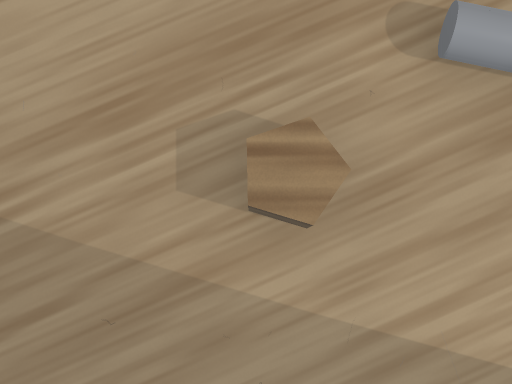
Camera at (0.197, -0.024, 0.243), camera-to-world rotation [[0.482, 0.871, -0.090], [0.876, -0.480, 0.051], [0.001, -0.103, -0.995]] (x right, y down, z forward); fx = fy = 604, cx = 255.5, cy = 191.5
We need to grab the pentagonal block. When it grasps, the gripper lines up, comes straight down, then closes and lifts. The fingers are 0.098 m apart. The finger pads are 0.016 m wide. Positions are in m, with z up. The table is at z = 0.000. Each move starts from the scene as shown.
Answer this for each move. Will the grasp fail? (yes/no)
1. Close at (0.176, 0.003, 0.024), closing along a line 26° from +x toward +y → no
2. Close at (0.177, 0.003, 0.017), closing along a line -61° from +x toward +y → no
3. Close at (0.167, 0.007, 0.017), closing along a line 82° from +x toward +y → no
